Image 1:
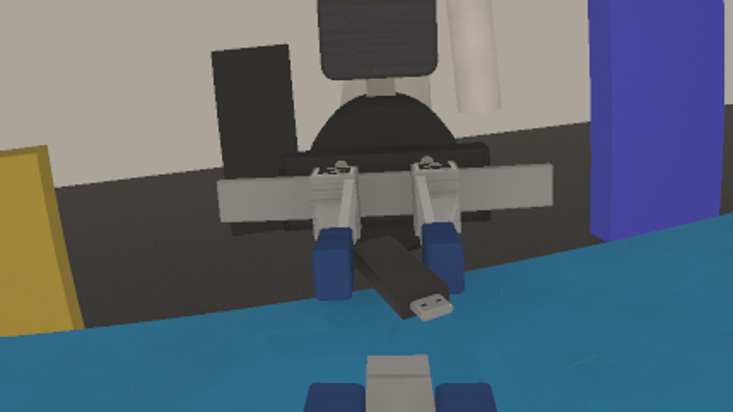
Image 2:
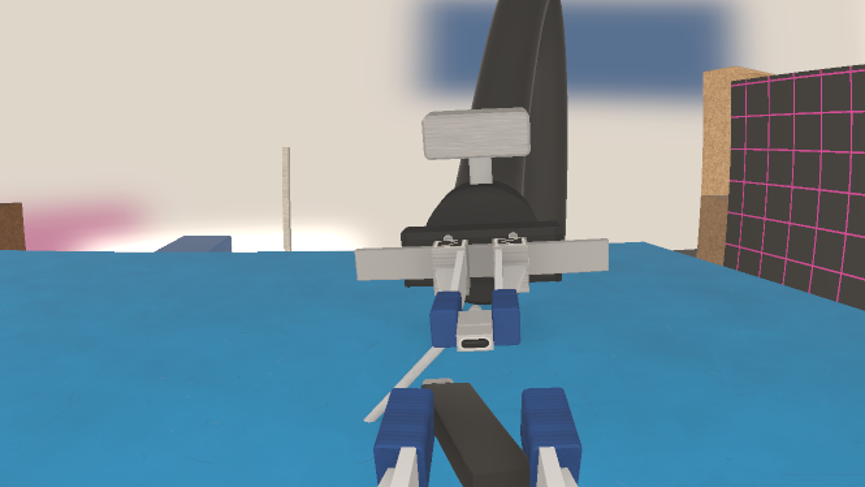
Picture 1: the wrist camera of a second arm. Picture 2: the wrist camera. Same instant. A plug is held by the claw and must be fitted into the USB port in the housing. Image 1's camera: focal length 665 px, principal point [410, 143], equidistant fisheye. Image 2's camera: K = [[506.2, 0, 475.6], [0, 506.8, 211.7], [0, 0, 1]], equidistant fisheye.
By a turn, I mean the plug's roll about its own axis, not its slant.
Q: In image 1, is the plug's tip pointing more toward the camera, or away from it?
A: Toward

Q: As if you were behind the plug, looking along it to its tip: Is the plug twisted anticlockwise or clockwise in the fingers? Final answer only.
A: Clockwise
